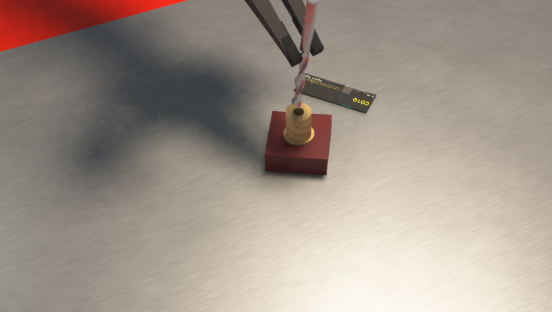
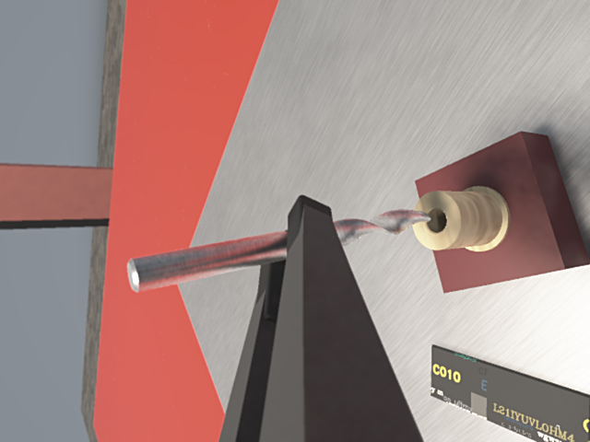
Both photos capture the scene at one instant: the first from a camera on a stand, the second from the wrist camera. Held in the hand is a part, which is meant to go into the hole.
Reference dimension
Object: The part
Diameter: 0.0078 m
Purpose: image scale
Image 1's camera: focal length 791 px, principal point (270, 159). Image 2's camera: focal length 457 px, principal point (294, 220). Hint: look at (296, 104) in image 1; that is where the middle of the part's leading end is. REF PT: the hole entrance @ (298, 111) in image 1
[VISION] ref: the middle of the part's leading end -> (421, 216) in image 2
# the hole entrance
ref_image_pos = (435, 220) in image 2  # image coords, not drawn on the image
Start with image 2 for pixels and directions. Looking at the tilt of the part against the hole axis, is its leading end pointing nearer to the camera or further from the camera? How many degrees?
Nearer, 6 degrees
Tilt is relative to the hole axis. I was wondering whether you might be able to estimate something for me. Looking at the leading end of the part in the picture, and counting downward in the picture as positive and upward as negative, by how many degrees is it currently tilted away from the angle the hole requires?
-7°
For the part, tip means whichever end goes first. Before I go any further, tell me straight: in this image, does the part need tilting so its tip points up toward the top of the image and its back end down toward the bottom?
No
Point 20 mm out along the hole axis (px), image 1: (298, 92)
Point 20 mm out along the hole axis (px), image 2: (393, 222)
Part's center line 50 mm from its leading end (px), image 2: (285, 244)
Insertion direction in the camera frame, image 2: [0.82, -0.03, 0.58]
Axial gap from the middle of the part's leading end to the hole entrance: 8.4 mm
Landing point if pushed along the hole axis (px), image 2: (438, 216)
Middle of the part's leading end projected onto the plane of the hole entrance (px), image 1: (296, 112)
